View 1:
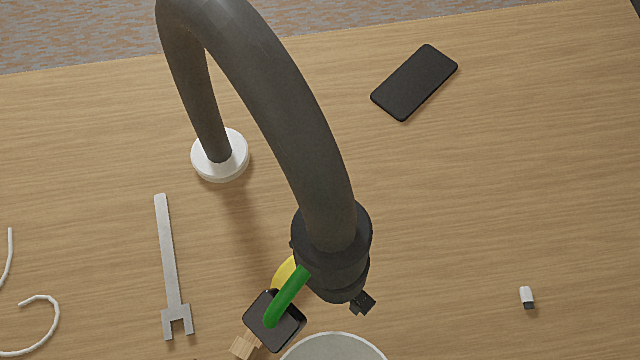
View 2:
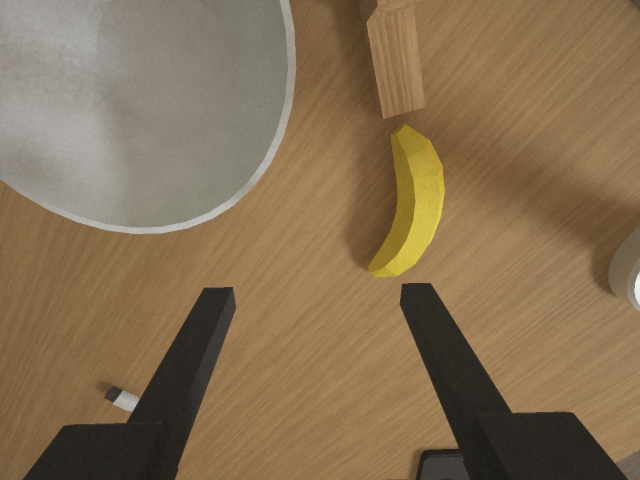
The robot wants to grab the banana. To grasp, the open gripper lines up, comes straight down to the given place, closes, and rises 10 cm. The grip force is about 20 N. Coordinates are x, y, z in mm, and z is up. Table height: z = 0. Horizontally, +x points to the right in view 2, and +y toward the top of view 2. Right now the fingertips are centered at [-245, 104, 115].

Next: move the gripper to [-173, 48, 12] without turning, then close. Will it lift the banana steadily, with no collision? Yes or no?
No

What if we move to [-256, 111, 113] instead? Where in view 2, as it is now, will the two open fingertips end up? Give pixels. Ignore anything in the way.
[205, 281] and [372, 277]

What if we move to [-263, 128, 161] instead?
[101, 328] and [384, 321]

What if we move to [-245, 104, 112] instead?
[236, 292] and [398, 288]

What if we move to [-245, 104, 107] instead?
[239, 286] and [395, 282]
